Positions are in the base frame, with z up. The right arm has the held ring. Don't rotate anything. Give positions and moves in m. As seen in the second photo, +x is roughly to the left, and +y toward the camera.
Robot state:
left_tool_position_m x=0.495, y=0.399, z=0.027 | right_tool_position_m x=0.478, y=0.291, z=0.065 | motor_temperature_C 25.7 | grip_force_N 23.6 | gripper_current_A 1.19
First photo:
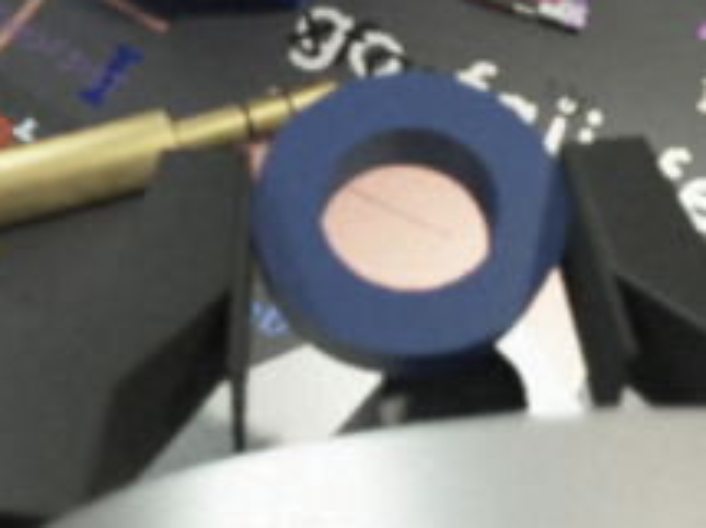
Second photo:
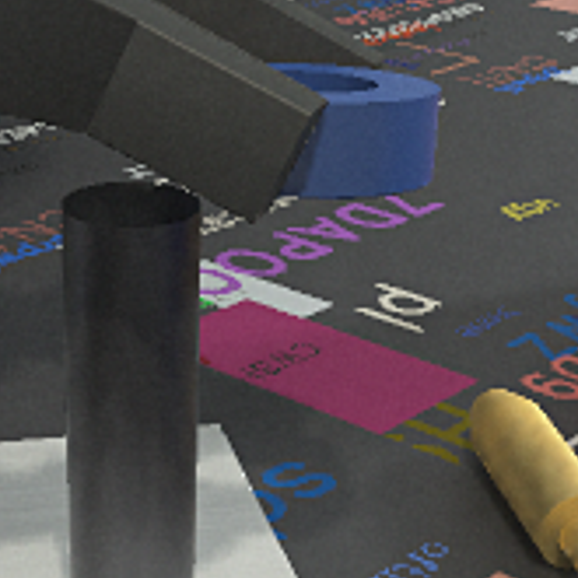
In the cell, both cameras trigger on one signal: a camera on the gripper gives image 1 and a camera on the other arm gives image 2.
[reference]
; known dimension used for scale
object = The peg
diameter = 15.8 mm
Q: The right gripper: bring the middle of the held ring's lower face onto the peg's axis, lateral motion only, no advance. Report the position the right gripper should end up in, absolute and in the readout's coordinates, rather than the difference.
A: x=0.496, y=0.290, z=0.065
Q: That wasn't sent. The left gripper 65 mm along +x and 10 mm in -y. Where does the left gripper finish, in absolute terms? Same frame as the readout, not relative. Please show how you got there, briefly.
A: Now at x=0.495, y=0.399, z=0.027
Move by x=0.065, y=-0.010, z=0.000
x: 0.495 + 0.065 = 0.560
y: 0.399 - 0.010 = 0.389
z: 0.027 + 0.000 = 0.027
Answer: x=0.560, y=0.389, z=0.027
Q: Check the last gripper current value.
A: 1.19 A
